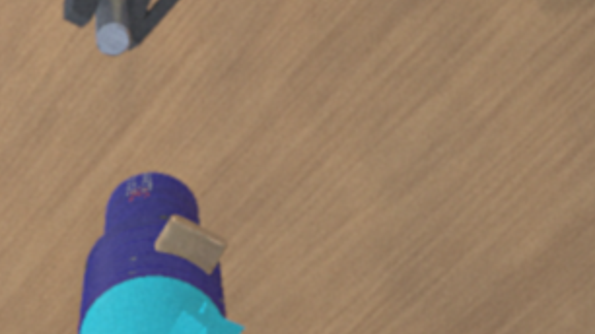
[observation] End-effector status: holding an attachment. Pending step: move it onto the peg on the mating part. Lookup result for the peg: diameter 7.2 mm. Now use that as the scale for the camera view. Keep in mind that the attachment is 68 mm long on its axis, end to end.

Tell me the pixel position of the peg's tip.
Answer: [113, 40]

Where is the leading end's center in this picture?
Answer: [152, 213]

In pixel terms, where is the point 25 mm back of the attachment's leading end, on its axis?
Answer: [153, 311]

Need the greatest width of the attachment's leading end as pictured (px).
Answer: 93 px

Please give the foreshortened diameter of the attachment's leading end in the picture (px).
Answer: 83 px

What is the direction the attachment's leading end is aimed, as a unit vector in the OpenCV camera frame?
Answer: [-0.03, -0.30, 0.95]

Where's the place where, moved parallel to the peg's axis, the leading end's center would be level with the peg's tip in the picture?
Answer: [130, 40]

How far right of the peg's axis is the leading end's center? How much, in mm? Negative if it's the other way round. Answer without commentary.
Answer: 3.5

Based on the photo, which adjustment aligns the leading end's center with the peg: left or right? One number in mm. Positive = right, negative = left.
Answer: -3.5

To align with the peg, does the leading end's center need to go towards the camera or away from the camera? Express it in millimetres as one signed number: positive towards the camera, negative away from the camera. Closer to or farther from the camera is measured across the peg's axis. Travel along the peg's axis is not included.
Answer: 0.4

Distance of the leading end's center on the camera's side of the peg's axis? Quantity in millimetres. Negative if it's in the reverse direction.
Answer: -0.4

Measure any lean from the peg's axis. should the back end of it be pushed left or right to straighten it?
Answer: right

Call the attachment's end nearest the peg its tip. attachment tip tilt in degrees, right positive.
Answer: 3

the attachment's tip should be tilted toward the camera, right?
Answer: yes

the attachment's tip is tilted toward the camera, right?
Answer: no
